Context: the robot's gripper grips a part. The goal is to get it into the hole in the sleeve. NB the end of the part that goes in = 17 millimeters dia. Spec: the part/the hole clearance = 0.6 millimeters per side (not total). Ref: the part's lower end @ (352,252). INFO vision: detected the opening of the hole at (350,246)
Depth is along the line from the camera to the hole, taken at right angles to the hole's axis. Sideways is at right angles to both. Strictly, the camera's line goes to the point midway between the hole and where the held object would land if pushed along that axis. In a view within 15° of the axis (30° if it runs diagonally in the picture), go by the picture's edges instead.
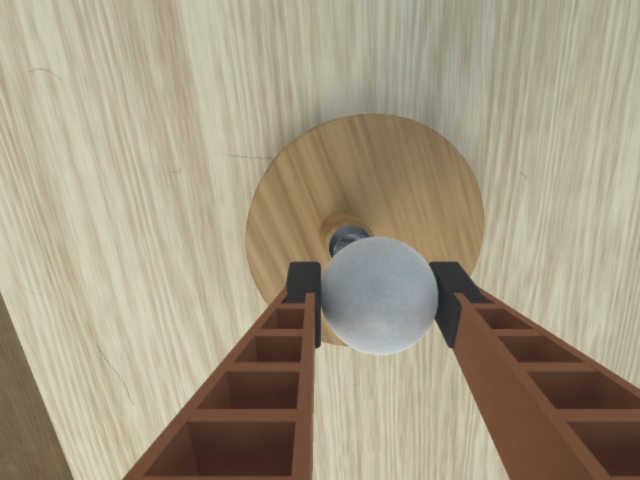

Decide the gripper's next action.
It's lined up and straight, so push it straight in.

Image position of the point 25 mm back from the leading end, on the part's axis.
(367,277)

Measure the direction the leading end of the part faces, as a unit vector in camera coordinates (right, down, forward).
[-0.11, -0.30, 0.95]

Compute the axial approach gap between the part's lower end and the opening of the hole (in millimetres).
6.8

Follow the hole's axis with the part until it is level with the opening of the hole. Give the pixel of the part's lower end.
(349,247)
